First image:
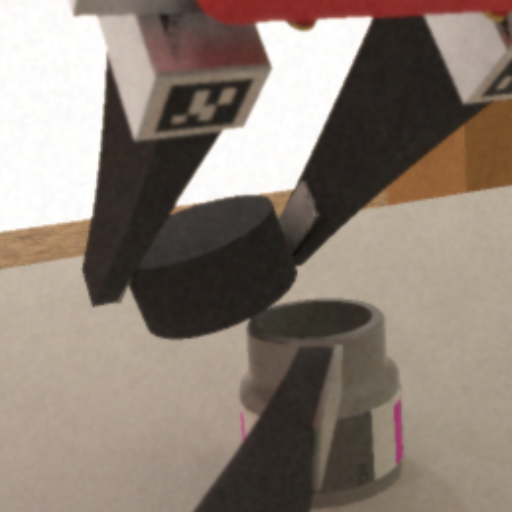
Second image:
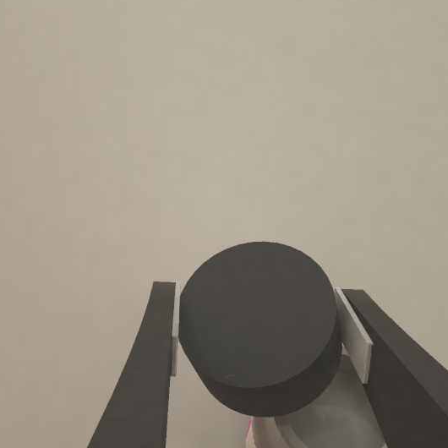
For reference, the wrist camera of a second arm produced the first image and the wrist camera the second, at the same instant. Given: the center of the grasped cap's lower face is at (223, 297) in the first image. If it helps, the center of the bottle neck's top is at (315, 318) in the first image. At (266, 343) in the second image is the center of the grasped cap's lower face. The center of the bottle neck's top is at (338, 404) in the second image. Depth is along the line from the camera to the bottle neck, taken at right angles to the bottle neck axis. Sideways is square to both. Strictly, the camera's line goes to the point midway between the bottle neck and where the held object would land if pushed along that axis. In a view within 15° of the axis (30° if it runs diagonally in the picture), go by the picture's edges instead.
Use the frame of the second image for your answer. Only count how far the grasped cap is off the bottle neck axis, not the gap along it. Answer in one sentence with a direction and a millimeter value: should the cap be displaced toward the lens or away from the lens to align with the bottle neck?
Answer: It should be displaced 3.8 mm toward the lens.
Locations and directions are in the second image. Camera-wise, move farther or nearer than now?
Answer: Nearer
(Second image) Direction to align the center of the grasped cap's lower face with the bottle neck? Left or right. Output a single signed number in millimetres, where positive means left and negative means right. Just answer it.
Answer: -22.6
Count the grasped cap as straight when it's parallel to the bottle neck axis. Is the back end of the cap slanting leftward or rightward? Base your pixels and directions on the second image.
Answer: It slants leftward.
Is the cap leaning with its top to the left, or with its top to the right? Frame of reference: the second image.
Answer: Top to the left
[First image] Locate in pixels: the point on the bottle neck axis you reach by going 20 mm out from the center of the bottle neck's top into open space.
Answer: (310, 241)
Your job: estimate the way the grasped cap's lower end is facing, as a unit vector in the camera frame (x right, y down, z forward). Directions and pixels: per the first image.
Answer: [0.27, 0.89, 0.37]
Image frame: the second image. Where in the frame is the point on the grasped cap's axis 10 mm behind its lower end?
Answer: (260, 326)
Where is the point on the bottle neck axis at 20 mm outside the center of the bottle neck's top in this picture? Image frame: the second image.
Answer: (356, 372)
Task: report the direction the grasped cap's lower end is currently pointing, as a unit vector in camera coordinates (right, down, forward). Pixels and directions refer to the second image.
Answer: [0.25, 0.61, 0.75]
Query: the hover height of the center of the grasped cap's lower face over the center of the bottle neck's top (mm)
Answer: 6.2
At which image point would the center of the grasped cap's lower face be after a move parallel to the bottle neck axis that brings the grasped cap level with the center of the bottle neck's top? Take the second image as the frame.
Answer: (263, 353)
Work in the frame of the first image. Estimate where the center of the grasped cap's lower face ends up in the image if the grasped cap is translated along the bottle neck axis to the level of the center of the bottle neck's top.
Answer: (225, 320)
